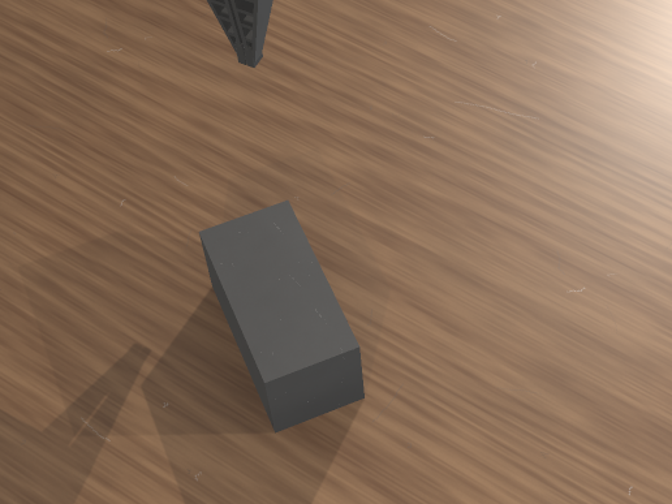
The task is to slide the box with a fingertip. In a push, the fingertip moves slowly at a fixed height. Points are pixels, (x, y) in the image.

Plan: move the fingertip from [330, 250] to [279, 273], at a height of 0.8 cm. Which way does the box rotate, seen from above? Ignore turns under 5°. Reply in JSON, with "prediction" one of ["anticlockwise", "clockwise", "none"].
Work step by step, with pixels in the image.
In the image, it goes mostly left.
The center of mass is at [281, 314]. Projected to the push's height, it's at [285, 333].
The push's line passes above the center of mass.
Pushing left, above the center of mass, turns it counterclockwise.
Answer: {"prediction": "anticlockwise"}
